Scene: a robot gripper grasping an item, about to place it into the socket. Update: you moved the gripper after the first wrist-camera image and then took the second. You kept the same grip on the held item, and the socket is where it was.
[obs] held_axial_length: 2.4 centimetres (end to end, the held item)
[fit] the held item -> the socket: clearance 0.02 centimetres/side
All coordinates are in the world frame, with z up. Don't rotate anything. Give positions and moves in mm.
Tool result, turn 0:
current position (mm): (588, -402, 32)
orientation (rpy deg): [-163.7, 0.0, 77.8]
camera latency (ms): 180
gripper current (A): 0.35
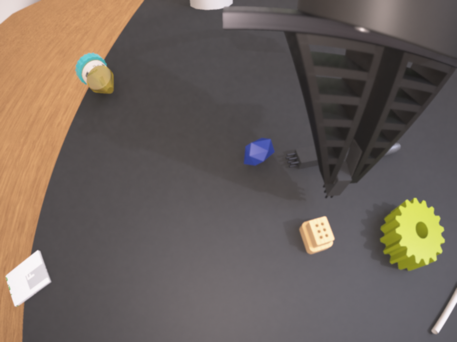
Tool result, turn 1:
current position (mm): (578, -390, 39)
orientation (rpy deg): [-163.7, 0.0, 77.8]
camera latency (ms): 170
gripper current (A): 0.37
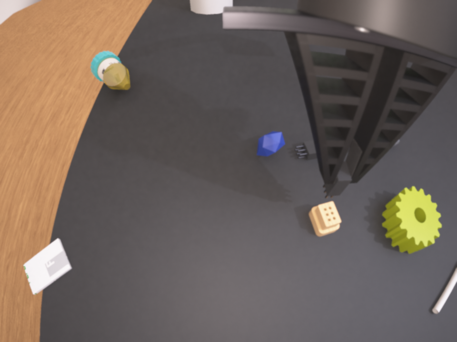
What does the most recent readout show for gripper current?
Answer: 0.37 A
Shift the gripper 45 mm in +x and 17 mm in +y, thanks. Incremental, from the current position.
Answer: (45, 17, 0)
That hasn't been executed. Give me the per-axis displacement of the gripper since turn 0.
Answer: (-10, 12, 7)
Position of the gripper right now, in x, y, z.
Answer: (578, -390, 39)
